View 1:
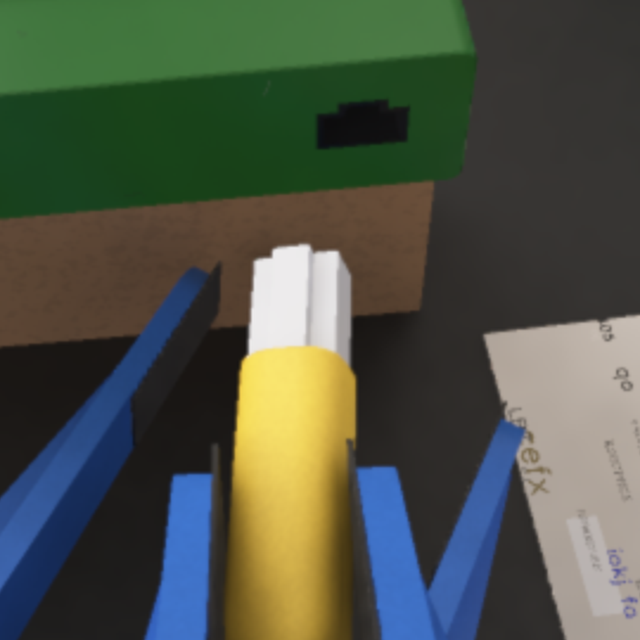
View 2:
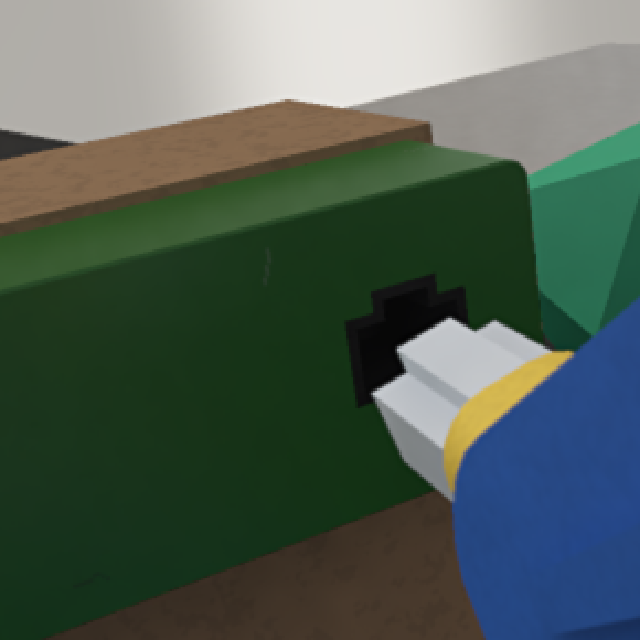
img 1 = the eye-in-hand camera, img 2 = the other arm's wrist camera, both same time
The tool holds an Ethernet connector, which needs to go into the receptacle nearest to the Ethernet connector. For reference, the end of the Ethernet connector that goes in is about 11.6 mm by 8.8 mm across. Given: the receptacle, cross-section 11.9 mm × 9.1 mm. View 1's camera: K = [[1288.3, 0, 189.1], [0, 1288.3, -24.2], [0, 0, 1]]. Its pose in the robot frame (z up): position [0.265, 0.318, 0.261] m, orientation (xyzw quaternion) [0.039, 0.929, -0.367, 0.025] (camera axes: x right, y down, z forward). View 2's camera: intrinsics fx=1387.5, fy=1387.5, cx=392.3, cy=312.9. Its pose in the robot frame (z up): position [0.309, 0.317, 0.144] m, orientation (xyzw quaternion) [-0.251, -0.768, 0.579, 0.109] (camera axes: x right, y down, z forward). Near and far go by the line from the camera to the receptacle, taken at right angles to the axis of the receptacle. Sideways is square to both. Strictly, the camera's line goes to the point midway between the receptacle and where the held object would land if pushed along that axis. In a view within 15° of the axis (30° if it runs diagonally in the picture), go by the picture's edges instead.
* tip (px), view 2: [448, 390]
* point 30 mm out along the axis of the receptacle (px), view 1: [394, 303]
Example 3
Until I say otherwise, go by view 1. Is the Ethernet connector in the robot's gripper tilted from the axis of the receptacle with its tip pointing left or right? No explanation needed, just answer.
right
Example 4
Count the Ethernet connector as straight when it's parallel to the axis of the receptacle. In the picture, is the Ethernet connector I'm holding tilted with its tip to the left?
No
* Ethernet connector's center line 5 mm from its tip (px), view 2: [474, 408]
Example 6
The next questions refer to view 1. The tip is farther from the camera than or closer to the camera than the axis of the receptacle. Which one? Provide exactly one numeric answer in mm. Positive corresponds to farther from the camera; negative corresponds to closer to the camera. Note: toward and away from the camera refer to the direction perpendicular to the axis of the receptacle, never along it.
-7.1
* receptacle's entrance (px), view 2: [411, 345]
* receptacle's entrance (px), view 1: [362, 128]
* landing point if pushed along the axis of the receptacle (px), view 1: [283, 111]
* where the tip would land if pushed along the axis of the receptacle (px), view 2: [297, 321]
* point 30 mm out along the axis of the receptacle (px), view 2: [599, 425]
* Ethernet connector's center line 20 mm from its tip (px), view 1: [297, 406]
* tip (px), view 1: [303, 266]
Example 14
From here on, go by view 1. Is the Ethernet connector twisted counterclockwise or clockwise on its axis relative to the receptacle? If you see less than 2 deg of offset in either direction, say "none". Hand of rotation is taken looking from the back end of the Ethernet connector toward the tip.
counterclockwise
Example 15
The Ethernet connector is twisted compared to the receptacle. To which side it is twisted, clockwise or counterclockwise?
Counterclockwise
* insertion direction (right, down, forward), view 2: [-0.51, -0.20, 0.83]
